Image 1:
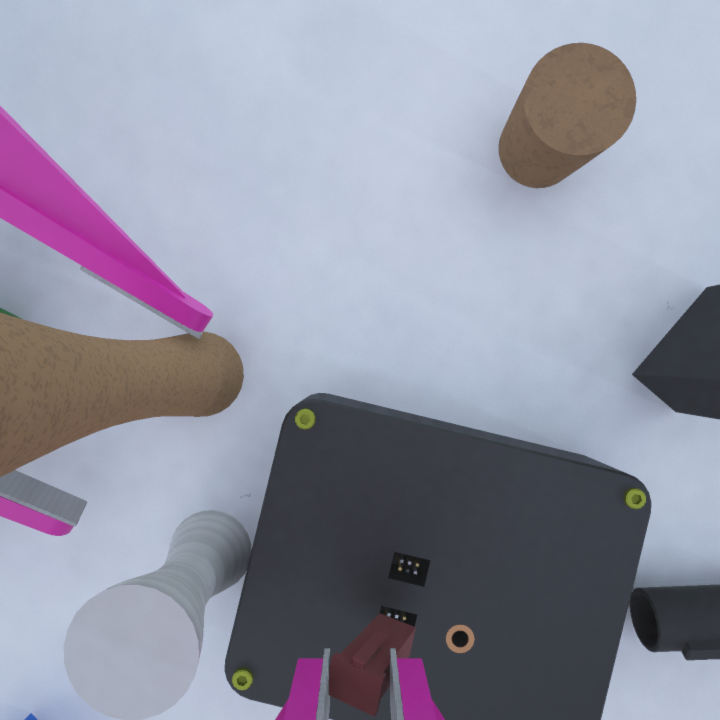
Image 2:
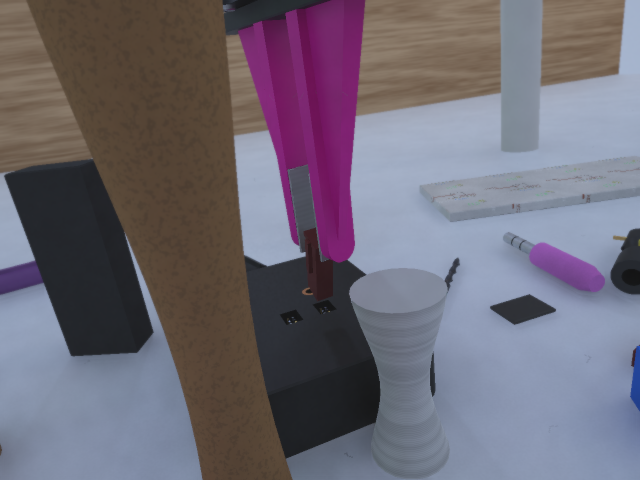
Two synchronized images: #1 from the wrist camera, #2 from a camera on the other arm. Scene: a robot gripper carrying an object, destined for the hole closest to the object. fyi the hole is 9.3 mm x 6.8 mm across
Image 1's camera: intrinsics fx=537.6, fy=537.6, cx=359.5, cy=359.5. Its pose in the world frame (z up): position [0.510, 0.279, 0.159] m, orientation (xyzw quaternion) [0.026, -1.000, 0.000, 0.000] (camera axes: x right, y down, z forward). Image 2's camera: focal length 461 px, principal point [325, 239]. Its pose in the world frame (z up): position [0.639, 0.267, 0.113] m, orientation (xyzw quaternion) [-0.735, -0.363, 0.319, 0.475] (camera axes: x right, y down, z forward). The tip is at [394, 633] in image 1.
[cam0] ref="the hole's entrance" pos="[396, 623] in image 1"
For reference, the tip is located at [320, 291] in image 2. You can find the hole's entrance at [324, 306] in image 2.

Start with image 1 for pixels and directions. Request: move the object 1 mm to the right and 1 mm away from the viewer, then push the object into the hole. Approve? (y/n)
No. Tilt the object's rear end 19° to the right and 10° away from the viewer, pivoting on its tip. Then make that move, and slide it straight in.
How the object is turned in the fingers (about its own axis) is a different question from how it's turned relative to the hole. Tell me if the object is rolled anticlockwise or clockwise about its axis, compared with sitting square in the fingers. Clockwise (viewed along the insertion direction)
clockwise
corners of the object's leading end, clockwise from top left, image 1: [380, 612], [416, 627], [410, 655], [374, 640]
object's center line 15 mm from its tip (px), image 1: [374, 659]
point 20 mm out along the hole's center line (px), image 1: [402, 669]
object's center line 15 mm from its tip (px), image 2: [319, 263]
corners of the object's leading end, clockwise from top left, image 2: [308, 286], [323, 281], [332, 296], [317, 302]
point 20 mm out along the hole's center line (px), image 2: [317, 260]
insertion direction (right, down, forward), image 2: [0.12, 0.93, 0.35]
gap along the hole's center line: 8 mm
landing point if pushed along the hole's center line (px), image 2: [322, 308]
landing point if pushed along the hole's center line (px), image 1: [392, 617]
